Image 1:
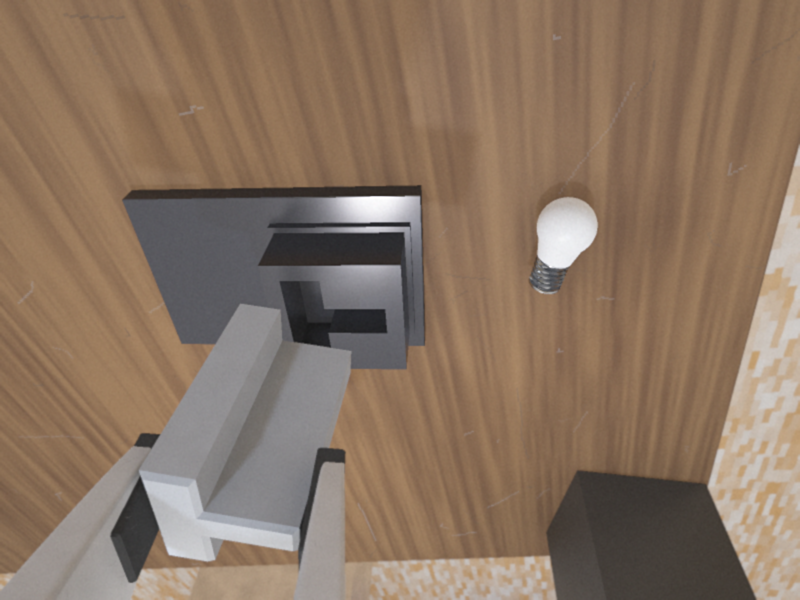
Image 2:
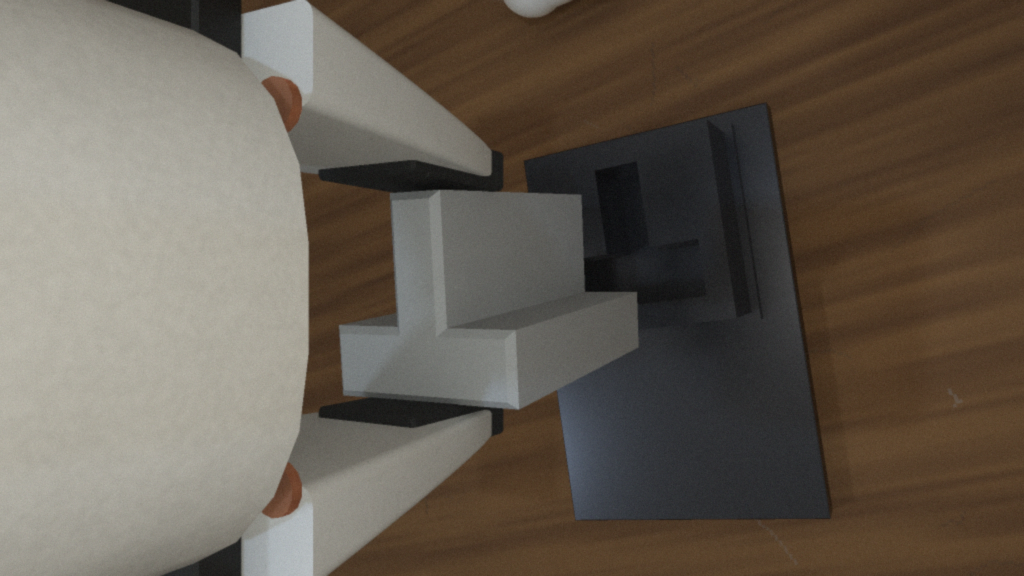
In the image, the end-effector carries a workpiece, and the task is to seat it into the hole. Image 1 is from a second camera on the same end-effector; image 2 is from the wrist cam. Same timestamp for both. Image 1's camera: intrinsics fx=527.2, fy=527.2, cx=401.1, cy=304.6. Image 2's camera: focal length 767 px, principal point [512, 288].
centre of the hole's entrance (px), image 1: [337, 321]
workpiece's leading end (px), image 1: [299, 351]
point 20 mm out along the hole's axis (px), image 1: [326, 362]
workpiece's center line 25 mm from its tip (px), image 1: [272, 415]
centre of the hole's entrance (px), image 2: [625, 235]
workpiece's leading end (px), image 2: [566, 270]
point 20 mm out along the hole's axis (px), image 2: [596, 232]
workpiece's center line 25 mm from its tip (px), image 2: [514, 280]
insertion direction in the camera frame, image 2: [0.44, -0.03, 0.90]
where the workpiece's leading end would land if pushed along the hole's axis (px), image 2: [602, 269]
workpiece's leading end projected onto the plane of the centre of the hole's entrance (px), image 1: [313, 304]
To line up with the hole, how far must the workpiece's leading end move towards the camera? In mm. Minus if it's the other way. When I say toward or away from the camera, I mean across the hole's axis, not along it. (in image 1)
-4
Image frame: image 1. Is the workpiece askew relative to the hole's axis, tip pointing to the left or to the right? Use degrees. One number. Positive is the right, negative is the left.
4
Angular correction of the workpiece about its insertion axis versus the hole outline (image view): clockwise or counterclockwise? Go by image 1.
counterclockwise
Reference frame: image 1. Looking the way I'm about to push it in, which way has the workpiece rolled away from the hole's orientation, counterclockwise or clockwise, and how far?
Clockwise, 8°.
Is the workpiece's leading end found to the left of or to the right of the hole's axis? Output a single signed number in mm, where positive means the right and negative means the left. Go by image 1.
-9
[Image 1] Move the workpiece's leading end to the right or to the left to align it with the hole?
right
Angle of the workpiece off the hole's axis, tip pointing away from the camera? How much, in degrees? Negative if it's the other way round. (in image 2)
-1
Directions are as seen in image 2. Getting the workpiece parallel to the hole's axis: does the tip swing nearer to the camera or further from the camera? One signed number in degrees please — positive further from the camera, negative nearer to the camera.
1
